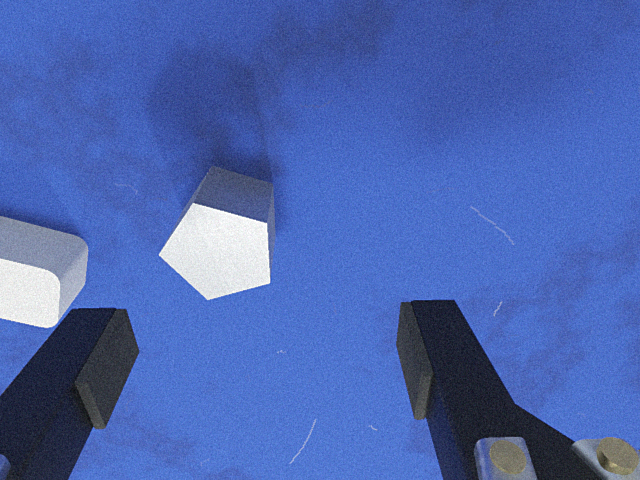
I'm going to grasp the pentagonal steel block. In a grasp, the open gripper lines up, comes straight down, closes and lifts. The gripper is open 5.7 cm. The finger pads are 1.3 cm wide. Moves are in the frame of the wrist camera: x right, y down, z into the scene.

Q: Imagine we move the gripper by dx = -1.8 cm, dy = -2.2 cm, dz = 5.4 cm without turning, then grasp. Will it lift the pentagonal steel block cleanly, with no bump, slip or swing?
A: Yes.

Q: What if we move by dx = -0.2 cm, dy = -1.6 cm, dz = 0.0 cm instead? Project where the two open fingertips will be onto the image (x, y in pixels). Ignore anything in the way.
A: (124, 254) and (388, 248)

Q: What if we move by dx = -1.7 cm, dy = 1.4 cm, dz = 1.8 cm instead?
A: (97, 371) and (320, 365)

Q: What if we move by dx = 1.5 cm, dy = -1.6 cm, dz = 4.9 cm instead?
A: (244, 250) and (417, 246)
